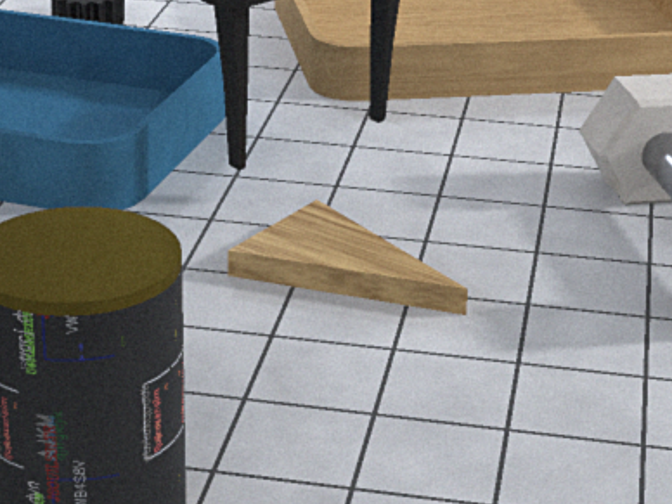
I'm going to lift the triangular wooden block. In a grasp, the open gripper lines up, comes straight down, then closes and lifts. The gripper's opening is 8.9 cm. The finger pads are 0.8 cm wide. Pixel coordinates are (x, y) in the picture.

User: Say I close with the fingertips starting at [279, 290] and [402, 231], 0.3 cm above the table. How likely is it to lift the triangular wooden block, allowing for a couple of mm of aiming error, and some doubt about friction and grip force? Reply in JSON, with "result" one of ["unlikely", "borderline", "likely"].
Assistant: {"result": "likely"}
